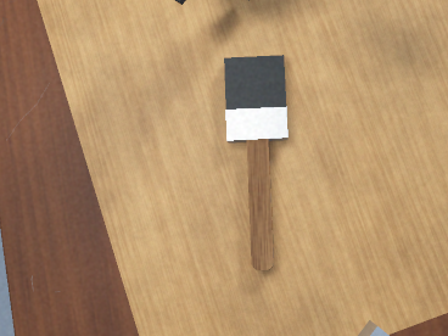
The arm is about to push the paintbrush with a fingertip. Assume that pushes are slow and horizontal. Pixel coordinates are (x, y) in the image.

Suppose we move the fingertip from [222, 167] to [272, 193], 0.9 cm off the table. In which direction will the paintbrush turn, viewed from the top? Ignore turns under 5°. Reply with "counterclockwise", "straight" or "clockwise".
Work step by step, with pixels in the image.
In the image, it goes mostly right.
The center of mass is at [257, 138].
The push's line passes below the center of mass.
Pushing right, below the center of mass, turns it counterclockwise.
Answer: counterclockwise
